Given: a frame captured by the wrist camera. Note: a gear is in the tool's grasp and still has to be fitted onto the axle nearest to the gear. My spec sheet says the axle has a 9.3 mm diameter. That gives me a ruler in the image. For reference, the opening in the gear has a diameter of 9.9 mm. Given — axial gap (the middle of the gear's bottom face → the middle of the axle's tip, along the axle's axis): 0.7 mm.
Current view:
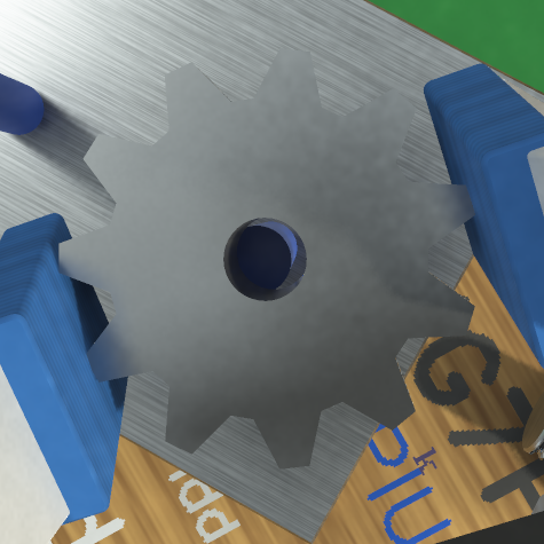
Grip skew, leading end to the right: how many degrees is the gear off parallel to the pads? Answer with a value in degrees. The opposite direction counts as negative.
0
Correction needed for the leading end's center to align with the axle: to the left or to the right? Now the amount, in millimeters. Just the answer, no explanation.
2.3 mm left
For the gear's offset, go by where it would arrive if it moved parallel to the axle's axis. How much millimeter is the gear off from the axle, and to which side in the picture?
2.3 mm to the right
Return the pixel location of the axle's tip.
(256, 260)
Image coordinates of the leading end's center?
(273, 252)
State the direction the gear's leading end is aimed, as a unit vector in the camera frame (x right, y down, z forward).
[0.11, -0.02, 0.99]
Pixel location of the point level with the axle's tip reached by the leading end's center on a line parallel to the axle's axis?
(273, 252)
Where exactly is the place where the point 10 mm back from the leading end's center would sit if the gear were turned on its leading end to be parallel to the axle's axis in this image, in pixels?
(270, 255)
